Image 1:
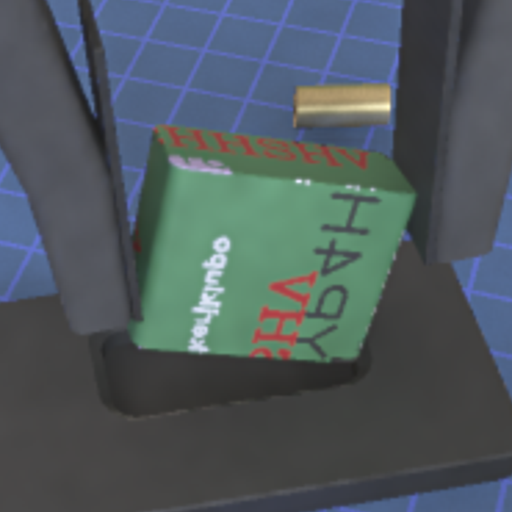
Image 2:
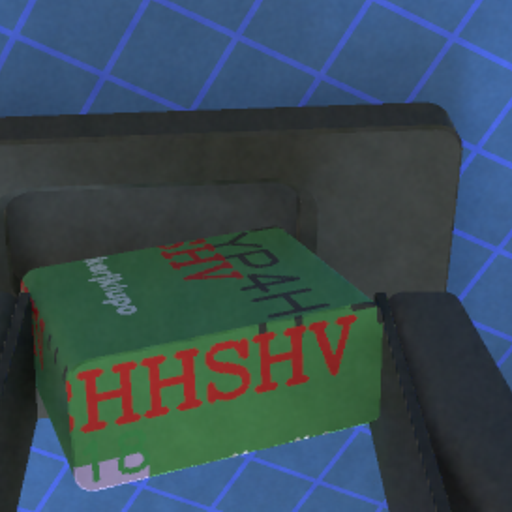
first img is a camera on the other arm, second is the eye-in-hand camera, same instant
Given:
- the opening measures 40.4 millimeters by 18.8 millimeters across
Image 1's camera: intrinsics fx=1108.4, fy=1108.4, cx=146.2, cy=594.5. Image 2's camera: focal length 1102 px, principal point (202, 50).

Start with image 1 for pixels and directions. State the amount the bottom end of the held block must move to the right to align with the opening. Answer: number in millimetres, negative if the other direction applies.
-1.3
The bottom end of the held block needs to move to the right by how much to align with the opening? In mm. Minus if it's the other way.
-1.3
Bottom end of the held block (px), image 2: (161, 299)
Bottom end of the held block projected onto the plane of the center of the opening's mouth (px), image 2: (160, 268)
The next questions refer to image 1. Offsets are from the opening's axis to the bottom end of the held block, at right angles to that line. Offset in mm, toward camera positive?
2.3 mm
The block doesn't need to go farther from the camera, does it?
Yes, it does.
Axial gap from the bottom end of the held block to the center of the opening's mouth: 6.6 mm
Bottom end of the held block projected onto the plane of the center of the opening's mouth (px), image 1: (236, 360)
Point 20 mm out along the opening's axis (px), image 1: (233, 254)
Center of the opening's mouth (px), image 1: (228, 349)
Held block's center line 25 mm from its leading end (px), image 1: (282, 175)
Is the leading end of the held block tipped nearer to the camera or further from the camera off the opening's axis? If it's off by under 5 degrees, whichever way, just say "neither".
Nearer
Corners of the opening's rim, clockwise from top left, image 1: (97, 325), (335, 289), (365, 373), (115, 413)
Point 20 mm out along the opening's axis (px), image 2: (158, 354)
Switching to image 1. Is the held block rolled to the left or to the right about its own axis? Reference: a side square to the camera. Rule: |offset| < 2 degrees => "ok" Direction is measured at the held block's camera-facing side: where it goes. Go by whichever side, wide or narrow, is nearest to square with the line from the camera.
Right
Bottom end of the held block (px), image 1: (238, 331)
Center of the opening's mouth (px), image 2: (154, 253)
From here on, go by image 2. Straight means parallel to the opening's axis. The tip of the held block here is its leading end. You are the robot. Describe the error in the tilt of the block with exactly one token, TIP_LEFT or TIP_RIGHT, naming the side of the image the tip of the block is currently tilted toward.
TIP_LEFT
